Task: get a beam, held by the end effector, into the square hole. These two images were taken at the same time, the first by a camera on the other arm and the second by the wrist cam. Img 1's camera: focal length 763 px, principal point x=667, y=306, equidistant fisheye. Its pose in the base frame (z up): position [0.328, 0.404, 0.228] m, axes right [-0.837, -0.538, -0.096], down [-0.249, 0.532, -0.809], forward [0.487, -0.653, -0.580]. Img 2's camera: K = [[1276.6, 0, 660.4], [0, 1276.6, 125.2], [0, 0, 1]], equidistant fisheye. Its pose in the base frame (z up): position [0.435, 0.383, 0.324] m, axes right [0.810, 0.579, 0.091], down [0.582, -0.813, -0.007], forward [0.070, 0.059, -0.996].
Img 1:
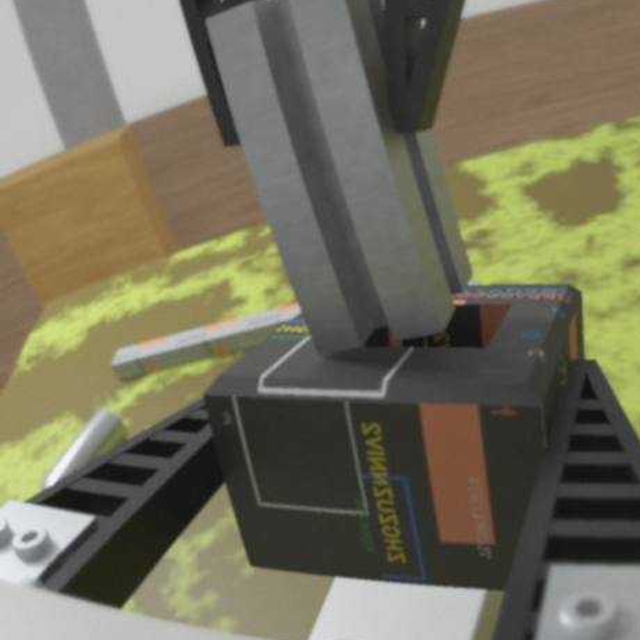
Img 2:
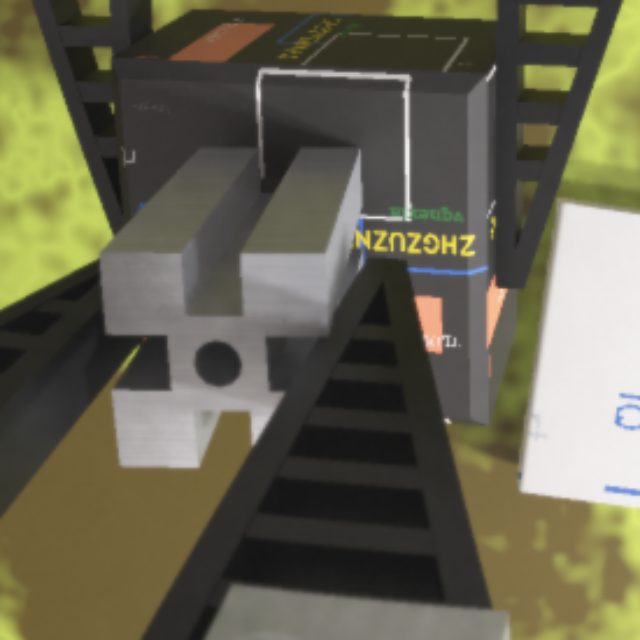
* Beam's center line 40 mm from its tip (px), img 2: x=233, y=330
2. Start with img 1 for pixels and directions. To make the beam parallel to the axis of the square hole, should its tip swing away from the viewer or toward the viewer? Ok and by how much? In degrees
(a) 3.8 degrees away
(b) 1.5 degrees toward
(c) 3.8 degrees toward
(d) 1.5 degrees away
c
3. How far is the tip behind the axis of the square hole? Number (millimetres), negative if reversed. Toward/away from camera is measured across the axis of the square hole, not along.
-3.6
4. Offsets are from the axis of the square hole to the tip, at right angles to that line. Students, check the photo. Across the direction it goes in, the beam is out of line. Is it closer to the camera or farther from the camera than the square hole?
Closer
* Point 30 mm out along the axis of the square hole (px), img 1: x=422, y=131
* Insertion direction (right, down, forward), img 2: [0.02, -0.29, 0.96]
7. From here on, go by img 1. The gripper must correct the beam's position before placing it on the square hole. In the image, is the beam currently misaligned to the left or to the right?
To the left
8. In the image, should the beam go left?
No
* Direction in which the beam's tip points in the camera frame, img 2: [-0.17, -0.17, 0.97]
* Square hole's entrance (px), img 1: x=437, y=323
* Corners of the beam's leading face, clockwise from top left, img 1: x=362, y=296, x=473, y=273, x=443, y=332, x=318, y=354
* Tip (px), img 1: x=398, y=312
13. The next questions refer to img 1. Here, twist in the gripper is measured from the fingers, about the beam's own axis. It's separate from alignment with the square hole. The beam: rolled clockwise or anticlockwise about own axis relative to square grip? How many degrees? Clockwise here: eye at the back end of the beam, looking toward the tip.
Anticlockwise, 0.7 degrees
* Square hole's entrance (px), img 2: x=261, y=253
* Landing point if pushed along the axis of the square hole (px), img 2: x=291, y=216
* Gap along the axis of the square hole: 3.7 mm
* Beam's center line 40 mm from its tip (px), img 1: x=317, y=52
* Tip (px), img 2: x=282, y=227
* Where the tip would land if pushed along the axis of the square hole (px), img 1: x=401, y=335
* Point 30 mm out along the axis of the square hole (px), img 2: x=179, y=359
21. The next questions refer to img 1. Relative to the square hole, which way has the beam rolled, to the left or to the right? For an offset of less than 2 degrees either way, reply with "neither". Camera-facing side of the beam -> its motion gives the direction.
neither
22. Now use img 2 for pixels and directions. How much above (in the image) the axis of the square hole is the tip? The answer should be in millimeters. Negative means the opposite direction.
5.1
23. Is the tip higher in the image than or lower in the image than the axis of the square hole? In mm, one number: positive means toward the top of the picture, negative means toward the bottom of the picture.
5.1
